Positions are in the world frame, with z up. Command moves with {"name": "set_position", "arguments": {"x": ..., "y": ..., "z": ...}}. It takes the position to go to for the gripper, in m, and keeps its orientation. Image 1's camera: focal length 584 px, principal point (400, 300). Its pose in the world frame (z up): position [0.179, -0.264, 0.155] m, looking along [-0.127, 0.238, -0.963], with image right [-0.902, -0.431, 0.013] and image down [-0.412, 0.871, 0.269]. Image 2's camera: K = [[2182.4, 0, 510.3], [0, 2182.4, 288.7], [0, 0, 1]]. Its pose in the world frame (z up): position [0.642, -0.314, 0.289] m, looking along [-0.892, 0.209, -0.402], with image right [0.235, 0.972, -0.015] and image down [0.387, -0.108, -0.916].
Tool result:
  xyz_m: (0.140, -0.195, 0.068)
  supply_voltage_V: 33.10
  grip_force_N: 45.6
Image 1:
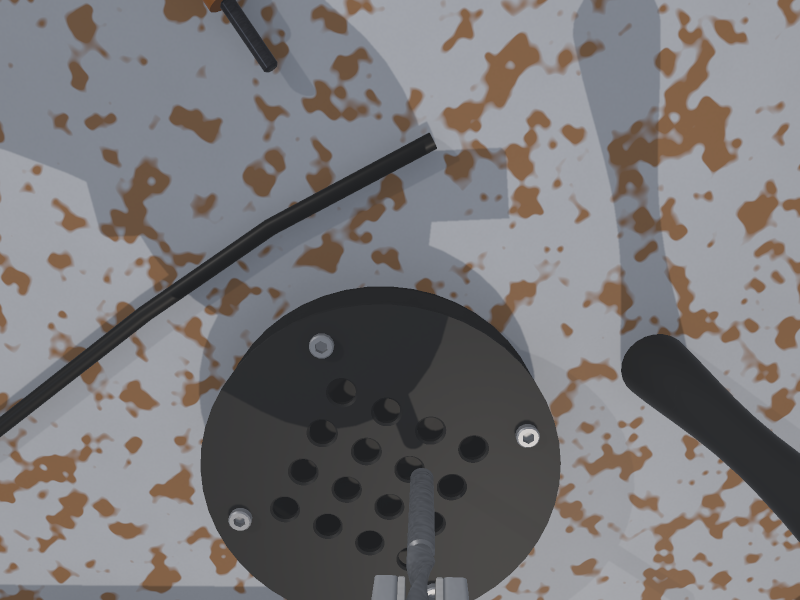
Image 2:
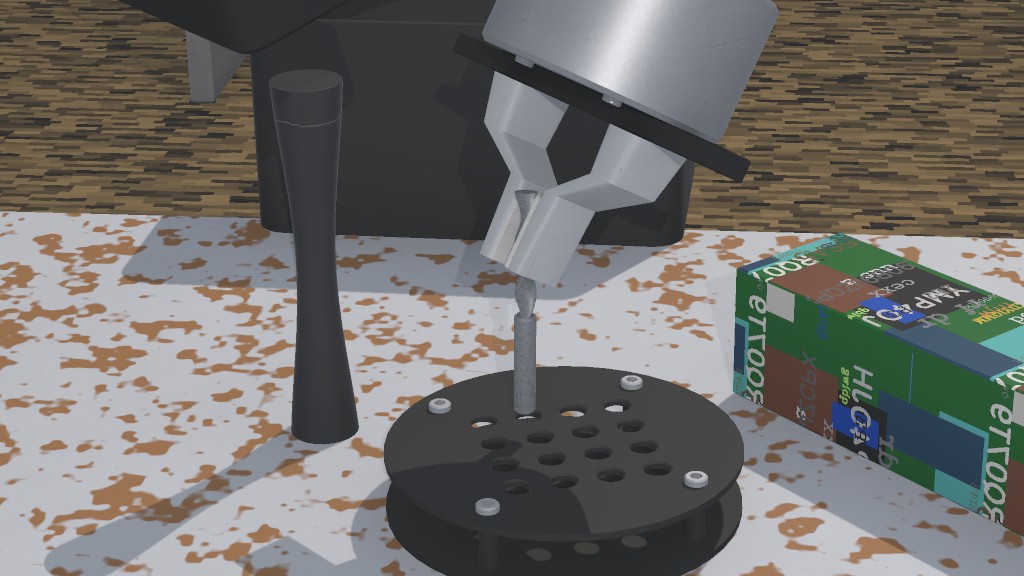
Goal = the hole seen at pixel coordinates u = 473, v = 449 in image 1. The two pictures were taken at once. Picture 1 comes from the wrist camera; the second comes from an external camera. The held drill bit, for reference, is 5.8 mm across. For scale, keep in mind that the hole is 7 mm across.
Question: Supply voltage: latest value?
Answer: 33.10 V
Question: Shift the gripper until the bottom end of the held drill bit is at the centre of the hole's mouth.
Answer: {"name": "set_position", "arguments": {"x": 0.129, "y": -0.204, "z": 0.060}}
